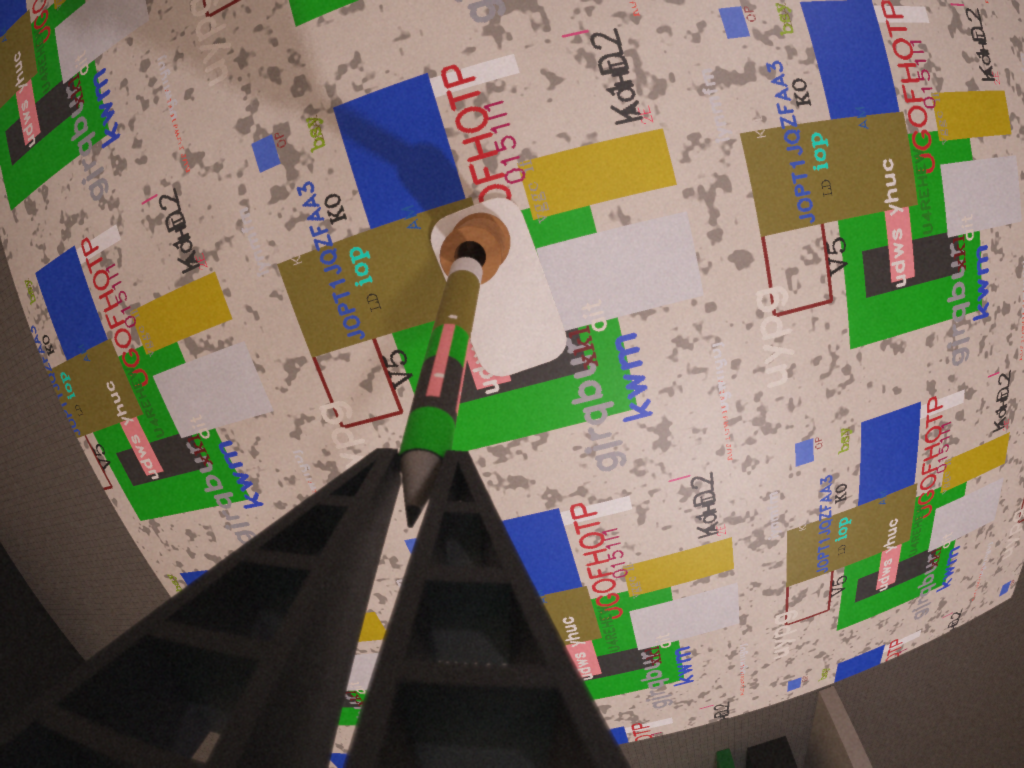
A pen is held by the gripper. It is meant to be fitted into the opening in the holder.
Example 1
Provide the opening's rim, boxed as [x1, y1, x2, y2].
[454, 240, 486, 272]
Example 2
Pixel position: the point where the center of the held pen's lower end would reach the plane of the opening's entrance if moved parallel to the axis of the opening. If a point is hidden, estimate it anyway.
(469, 265)
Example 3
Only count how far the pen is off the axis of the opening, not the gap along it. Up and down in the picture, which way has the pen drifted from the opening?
Down
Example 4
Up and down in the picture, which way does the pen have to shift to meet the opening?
Up
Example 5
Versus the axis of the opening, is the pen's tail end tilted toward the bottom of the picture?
yes
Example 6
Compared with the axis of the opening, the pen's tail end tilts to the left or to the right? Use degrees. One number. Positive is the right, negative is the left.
-1
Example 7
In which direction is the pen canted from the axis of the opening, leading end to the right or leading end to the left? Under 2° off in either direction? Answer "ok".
ok
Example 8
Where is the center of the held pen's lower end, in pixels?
(466, 270)
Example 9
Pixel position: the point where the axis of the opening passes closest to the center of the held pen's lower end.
(466, 260)
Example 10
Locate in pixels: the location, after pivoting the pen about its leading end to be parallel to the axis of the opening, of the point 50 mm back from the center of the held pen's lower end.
(444, 303)
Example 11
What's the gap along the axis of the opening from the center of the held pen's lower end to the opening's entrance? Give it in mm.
Unclear when looking along the axis: about 5 to 25 mm. A look from the side would help.
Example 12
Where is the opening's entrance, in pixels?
(470, 256)
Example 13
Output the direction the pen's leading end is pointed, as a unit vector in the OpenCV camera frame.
[0.03, -0.62, 0.79]
